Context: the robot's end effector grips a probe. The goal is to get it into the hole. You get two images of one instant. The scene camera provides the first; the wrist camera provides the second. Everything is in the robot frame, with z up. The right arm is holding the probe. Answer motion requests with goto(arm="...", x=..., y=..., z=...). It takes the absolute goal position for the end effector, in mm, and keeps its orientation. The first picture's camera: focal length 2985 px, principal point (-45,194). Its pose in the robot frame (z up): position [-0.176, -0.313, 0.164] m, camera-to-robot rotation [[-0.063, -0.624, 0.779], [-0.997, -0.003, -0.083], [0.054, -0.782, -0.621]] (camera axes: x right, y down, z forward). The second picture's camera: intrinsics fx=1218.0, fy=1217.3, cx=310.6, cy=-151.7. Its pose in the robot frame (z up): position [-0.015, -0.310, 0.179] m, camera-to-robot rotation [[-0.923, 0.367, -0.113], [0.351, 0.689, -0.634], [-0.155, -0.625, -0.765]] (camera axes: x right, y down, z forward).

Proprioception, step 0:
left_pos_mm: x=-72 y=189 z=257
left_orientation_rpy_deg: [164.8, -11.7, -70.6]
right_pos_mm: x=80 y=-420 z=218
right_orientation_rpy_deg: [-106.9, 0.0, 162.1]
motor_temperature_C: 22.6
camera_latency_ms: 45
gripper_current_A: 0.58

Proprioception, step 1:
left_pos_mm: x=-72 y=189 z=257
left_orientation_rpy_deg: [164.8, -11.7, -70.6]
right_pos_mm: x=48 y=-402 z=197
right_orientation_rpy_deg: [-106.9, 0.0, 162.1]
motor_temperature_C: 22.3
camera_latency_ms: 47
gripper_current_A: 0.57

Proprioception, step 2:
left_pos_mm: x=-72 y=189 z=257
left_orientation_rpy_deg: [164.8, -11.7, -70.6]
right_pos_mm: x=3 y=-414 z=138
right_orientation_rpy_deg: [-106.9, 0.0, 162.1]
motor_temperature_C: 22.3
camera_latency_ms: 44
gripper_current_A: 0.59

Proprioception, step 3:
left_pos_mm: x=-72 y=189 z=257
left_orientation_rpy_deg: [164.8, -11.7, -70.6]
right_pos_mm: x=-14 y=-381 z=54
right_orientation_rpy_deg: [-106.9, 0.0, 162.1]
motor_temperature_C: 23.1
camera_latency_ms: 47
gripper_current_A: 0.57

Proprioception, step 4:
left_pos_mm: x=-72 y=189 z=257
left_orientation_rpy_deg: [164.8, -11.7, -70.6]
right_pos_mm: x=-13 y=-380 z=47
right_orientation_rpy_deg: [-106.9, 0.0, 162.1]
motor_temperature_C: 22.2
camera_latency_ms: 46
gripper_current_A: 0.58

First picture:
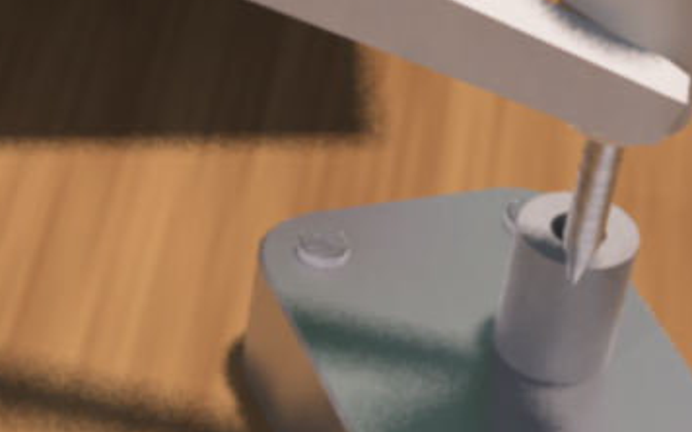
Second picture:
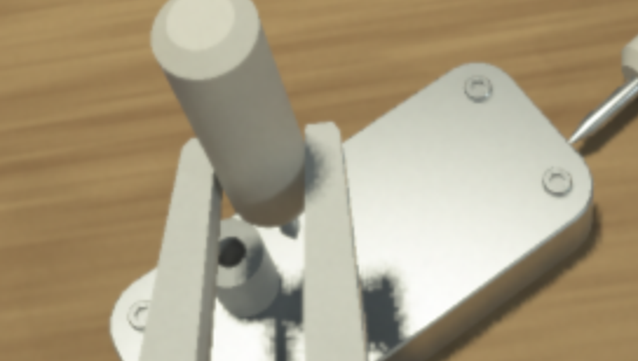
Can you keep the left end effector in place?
goto(arm="left", x=-72, y=189, z=257)

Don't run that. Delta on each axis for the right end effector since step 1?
x=-61 y=22 z=-150

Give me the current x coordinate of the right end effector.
-13
